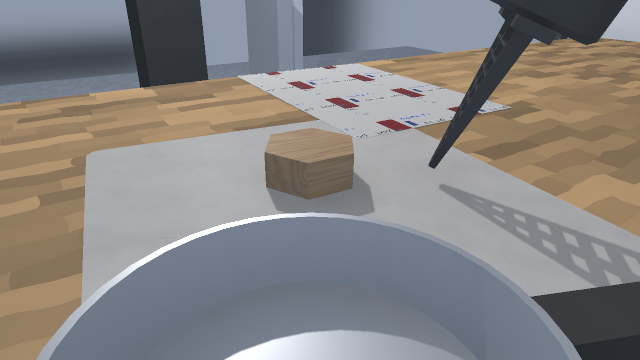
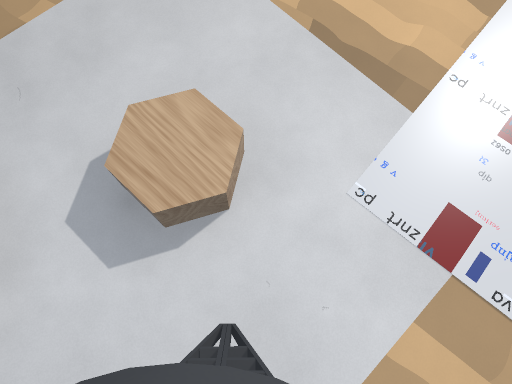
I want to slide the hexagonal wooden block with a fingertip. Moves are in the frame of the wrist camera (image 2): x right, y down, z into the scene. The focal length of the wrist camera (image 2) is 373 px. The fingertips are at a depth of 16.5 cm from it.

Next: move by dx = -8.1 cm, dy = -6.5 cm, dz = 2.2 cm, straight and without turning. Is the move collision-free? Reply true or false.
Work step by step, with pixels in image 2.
Path of the gripper's tip: (227, 328) to (69, 182)
Height above the table: 1.0 cm to 1.0 cm
Nothing is in the way.
Answer: true

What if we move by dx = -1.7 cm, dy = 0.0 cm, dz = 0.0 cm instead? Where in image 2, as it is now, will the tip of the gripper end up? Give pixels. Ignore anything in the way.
(189, 328)
